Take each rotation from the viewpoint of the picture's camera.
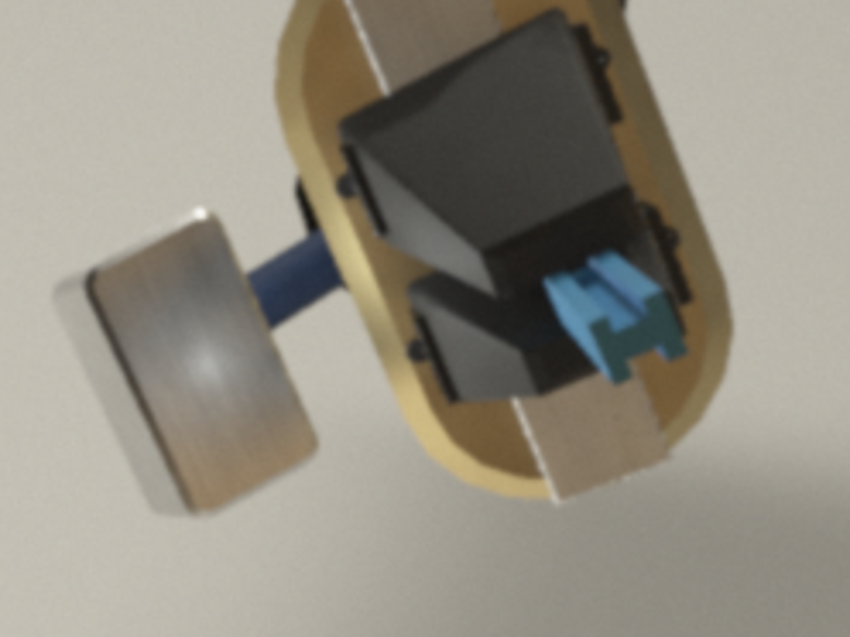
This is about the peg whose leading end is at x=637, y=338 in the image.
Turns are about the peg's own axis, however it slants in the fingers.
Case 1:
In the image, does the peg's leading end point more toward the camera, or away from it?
toward
